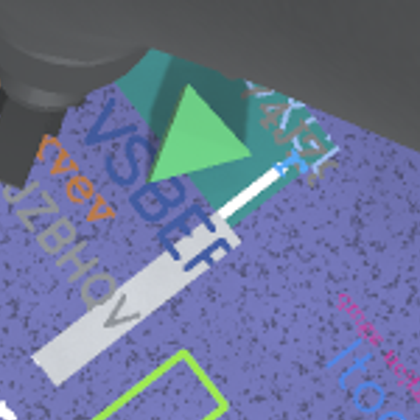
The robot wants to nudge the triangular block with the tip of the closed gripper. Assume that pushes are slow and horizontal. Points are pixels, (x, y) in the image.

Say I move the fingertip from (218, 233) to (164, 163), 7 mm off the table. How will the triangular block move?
It slides, and turns clockwise by about 35° (seen from above).
